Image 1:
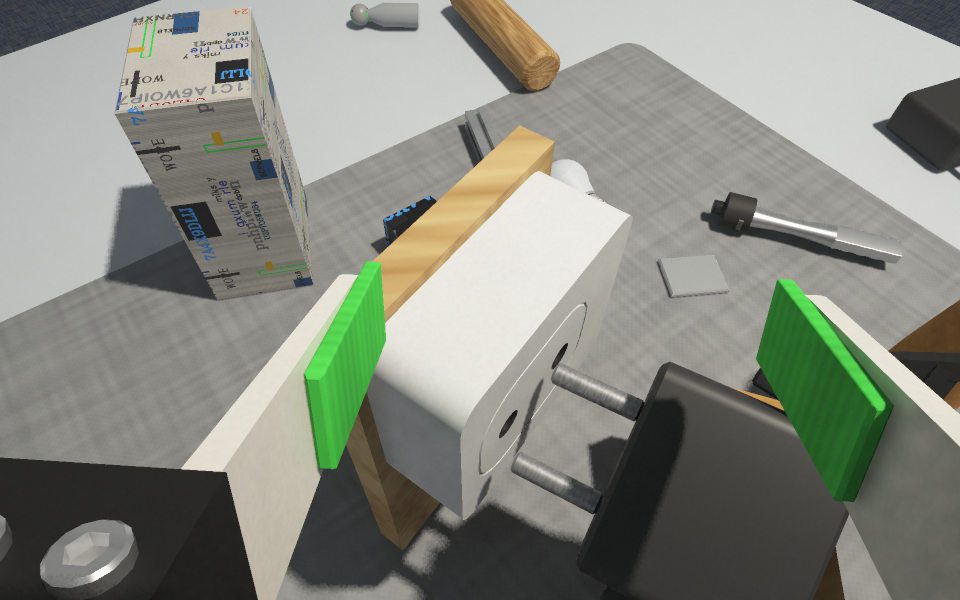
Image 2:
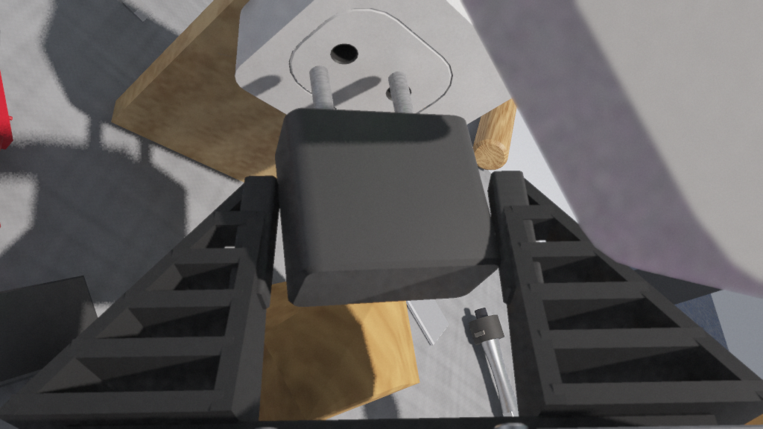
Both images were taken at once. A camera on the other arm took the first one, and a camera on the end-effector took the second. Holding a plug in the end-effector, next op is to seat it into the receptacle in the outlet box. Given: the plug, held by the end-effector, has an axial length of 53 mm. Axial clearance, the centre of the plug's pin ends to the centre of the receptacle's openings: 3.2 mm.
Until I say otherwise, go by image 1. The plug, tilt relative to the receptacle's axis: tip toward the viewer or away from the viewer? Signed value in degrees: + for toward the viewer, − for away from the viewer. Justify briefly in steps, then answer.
If it were straight, the plug would be seen about 80° from end-on
It's seen about 83° from end-on
Its back end leans 83 - 80 = 3° away from the viewer, so its tip points toward the viewer
=> 3

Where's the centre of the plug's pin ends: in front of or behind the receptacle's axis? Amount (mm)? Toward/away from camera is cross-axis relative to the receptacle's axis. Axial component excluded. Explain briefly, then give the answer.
Image 1: tip at [534, 416], receptacle at [534, 389]
Image 2: tip at [358, 73], receptacle at [372, 74]
Let g be the gap along the axis, d the offset away from image 1's camera, and s the offset downward in image 1
s ≈ 4.6 mm
In image 1 it looks 2.7 mm out along the axis: 0.98 g + 0.2 d = 2.7
In image 2 it looks -0.5 mm out along the axis: 0.72 g + 0.64 d - 0.29 s = -0.5
Solving: g = 3.2 mm, d = -2.3 mm
=> in front, 2.3 mm

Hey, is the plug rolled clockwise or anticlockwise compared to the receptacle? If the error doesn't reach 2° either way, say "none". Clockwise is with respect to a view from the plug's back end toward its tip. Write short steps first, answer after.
Across its tip, its midline runs from [510, 470] to [558, 362]
Matched to the receptacle, that would run from [507, 466] to [558, 371]
So it's rolled about 31° anticlockwise
=> anticlockwise

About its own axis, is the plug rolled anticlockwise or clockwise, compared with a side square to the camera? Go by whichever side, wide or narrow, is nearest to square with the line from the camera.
anticlockwise

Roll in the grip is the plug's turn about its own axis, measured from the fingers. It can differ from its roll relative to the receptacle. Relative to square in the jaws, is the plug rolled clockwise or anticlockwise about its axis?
clockwise

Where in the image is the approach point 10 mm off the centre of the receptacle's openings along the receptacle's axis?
[577, 415]

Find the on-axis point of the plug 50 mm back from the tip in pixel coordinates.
[794, 543]

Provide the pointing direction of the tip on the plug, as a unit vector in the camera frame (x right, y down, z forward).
[-0.88, -0.39, 0.28]

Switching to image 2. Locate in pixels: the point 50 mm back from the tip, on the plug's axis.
[393, 273]

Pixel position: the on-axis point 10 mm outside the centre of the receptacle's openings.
[375, 105]

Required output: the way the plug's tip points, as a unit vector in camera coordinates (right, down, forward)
[-0.15, -0.89, 0.43]

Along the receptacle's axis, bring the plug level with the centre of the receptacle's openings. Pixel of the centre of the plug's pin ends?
[357, 63]

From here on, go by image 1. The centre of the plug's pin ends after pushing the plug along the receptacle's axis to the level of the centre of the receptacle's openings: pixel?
[520, 407]

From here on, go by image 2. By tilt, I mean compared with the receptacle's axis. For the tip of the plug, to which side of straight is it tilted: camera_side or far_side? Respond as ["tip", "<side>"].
["tip", "camera_side"]

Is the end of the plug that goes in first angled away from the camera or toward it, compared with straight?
toward

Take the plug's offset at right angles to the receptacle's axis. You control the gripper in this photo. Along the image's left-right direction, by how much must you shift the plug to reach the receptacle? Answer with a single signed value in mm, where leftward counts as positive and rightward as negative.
-3.3 mm

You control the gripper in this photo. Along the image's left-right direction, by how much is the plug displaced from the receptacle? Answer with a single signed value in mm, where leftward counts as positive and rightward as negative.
+3.3 mm
